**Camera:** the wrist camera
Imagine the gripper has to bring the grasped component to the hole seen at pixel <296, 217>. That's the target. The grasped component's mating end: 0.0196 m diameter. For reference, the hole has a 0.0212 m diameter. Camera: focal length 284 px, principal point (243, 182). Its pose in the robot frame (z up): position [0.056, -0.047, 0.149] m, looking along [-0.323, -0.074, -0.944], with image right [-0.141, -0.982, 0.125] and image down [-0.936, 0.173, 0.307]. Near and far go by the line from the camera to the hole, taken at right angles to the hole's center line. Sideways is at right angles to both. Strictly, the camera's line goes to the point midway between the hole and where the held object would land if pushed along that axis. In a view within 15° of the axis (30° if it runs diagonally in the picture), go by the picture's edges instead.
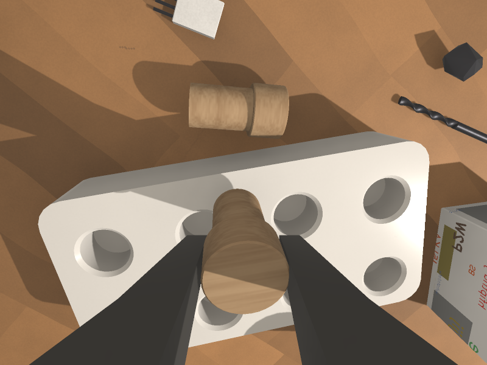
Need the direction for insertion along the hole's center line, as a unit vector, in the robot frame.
[0.00, 0.00, -1.00]
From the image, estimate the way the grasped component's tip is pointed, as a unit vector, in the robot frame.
[0.04, -0.05, -1.00]
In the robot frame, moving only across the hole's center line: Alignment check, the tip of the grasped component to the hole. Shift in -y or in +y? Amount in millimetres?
-y, 27 mm
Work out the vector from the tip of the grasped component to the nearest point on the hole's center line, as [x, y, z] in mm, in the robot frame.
[-12.2, -27.2, 0.0]
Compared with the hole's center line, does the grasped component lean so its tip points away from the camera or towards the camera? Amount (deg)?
towards, 1°
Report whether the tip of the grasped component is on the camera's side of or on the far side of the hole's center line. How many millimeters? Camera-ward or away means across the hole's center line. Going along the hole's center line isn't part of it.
camera's side, 20 mm
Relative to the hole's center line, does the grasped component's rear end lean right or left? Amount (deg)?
left, 3°
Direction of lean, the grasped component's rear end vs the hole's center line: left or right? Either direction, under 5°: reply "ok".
ok
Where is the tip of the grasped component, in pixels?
(236, 210)
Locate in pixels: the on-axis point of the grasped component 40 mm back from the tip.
(245, 273)
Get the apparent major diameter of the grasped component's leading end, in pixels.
47 px
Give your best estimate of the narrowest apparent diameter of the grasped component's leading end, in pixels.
42 px
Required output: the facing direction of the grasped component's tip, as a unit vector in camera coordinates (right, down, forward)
[-0.08, -0.35, 0.93]
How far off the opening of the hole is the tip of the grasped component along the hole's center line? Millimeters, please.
8 mm
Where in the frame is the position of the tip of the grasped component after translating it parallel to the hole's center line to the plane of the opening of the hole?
(234, 203)
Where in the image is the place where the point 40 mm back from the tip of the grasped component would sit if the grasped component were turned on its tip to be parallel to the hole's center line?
(251, 267)
